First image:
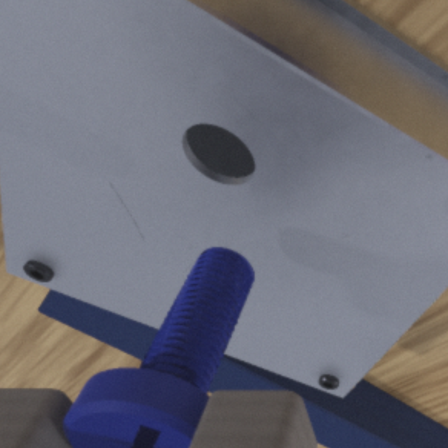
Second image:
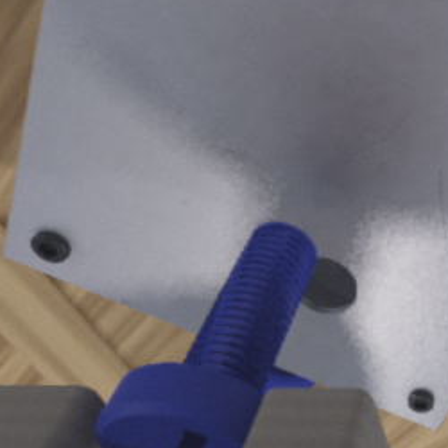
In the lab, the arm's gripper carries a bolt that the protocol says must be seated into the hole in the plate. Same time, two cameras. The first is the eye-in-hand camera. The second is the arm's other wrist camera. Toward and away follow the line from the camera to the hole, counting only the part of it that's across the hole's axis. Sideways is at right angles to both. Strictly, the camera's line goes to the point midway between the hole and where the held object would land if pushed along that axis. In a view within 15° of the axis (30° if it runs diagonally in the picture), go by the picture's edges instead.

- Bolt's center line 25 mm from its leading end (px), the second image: (211, 402)
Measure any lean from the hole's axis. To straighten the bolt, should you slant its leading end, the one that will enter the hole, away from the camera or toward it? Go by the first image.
toward
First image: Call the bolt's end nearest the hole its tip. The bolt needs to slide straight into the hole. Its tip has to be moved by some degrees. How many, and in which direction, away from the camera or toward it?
10 degrees, toward the camera.
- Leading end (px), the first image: (227, 268)
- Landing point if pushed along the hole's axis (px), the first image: (246, 221)
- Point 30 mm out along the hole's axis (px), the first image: (131, 330)
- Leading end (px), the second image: (285, 246)
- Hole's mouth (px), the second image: (324, 286)
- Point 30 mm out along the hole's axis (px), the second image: (264, 426)
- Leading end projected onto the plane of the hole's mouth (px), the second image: (304, 212)
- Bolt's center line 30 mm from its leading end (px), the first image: (147, 436)
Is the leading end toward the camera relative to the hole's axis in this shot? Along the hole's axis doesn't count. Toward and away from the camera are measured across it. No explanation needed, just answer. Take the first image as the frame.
No
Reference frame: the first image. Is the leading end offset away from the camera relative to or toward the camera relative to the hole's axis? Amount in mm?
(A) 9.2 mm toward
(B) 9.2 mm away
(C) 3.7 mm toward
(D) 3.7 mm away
B
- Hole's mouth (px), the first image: (219, 156)
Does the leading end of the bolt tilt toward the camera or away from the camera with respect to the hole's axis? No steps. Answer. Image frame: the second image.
Toward
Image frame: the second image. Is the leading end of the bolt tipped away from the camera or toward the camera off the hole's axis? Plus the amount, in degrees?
Toward, 10°
